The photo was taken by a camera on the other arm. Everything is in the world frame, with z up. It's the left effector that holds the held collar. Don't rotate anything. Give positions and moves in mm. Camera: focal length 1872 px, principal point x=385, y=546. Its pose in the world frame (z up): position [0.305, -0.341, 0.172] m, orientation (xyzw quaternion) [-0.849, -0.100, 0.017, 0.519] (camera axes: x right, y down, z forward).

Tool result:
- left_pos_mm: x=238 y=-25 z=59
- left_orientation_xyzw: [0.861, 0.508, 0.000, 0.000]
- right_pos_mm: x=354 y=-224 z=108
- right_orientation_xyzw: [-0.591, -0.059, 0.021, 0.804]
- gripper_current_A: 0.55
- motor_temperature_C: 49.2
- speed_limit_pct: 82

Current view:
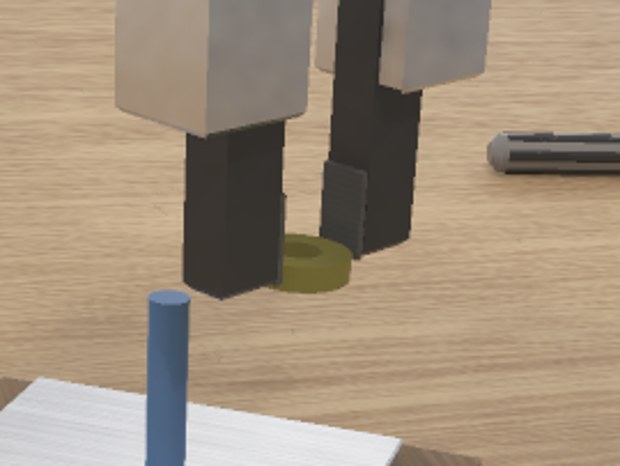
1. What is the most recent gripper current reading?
0.55 A
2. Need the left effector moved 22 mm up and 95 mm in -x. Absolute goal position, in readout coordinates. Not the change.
x=143 y=-25 z=81
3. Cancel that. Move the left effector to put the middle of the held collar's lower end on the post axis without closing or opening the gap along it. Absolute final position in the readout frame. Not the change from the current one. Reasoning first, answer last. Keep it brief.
Now at x=238 y=-25 z=59
Move by x=-21 y=-9 z=0
x: 238 - 21 = 217
y: -25 - 9 = -34
z: 59 + 0 = 59
Answer: x=217 y=-34 z=59
